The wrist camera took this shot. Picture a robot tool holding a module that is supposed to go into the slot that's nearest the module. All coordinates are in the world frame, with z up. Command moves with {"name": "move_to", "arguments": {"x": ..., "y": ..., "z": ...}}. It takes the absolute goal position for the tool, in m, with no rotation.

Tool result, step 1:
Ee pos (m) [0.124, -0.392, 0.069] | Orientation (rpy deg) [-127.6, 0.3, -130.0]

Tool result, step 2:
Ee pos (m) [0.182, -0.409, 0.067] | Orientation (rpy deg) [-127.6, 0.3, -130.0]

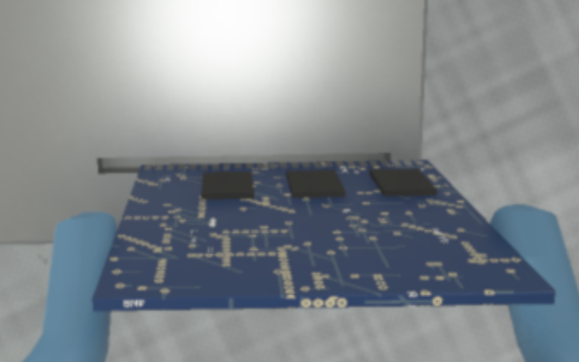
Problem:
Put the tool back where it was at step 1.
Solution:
{"name": "move_to", "arguments": {"x": 0.124, "y": -0.392, "z": 0.069}}
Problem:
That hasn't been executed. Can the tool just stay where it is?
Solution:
{"name": "move_to", "arguments": {"x": 0.182, "y": -0.409, "z": 0.067}}
